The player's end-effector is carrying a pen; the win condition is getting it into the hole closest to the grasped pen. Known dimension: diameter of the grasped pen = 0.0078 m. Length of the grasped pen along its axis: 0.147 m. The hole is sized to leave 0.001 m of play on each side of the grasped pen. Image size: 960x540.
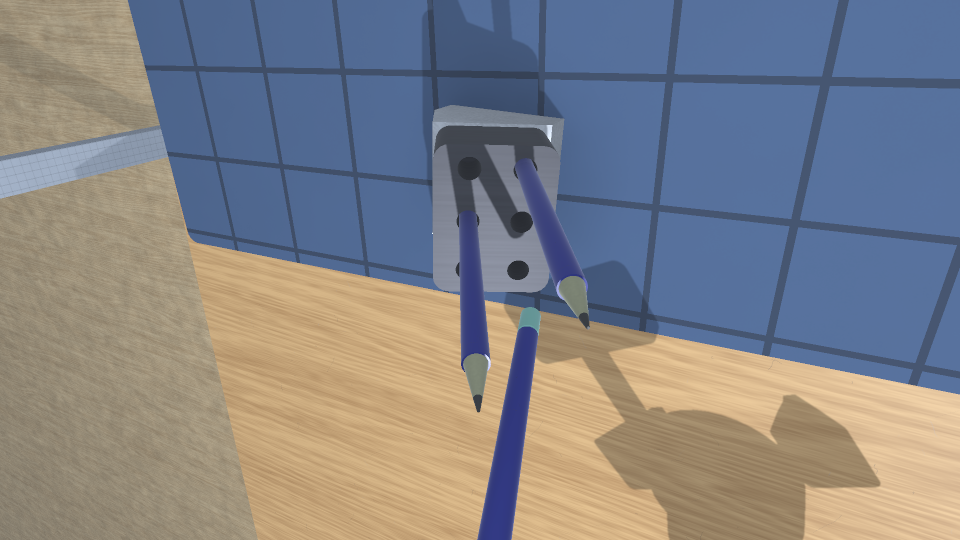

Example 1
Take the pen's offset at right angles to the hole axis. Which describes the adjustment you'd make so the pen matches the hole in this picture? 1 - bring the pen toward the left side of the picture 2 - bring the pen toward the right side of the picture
1
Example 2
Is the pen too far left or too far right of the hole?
right
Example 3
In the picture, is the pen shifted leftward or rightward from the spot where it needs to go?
It's shifted rightward.
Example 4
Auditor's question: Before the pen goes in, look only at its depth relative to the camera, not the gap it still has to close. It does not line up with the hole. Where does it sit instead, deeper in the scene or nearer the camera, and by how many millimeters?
Deeper in the scene, 1 mm
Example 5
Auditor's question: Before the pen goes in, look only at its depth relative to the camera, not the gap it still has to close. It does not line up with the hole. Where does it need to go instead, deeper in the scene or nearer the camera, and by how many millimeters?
Nearer the camera, 1 mm
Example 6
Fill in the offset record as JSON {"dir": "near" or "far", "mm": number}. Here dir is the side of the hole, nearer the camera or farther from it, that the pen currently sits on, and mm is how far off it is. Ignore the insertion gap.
{"dir": "far", "mm": 1}
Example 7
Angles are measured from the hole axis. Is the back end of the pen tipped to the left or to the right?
left
